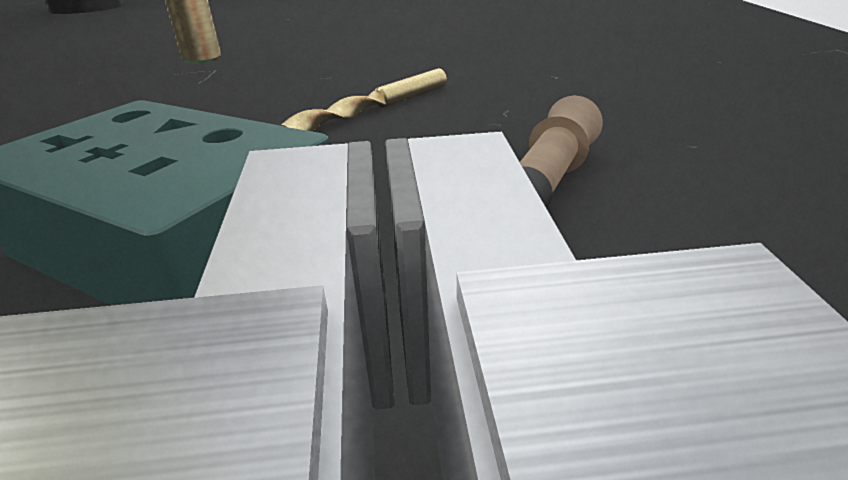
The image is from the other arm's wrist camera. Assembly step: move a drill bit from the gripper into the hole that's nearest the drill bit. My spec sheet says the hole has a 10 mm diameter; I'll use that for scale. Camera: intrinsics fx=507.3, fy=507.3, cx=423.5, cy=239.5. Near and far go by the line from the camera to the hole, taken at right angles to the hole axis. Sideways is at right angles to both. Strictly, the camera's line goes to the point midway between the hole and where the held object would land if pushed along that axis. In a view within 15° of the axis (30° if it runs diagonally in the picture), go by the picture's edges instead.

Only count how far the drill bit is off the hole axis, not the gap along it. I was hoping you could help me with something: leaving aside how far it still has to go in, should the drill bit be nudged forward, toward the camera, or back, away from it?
back
